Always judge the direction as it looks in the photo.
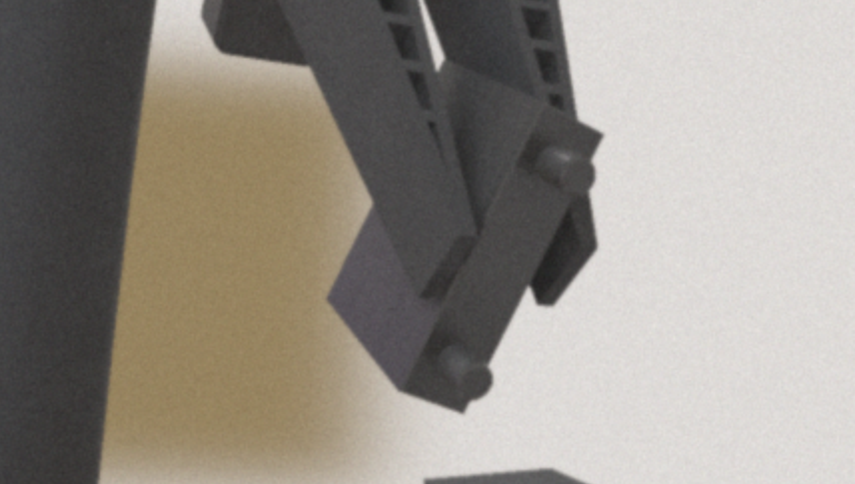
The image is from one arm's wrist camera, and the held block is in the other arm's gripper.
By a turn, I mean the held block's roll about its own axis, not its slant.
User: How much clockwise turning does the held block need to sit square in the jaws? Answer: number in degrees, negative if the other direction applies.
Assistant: -16

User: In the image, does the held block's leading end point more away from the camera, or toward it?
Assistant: Toward
